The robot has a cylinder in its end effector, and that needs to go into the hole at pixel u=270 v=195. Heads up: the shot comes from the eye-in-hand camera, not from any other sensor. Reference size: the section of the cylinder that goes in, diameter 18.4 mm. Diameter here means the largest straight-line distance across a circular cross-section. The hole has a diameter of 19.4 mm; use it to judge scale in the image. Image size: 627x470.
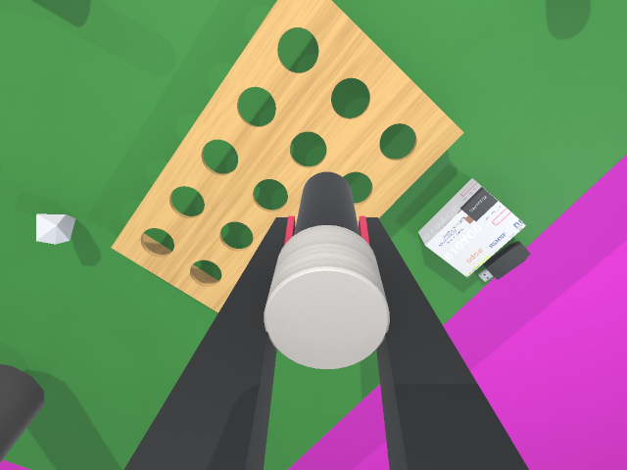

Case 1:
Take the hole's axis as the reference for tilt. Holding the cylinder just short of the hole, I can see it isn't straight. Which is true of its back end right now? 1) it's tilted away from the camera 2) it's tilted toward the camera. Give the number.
2
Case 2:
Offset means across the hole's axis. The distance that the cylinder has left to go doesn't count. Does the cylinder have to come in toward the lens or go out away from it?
out
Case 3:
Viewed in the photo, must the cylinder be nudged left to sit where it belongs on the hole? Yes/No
Yes
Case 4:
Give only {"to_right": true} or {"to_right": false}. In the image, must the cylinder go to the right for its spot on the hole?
{"to_right": false}
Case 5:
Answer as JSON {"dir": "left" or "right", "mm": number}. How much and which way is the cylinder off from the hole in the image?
{"dir": "right", "mm": 24.6}
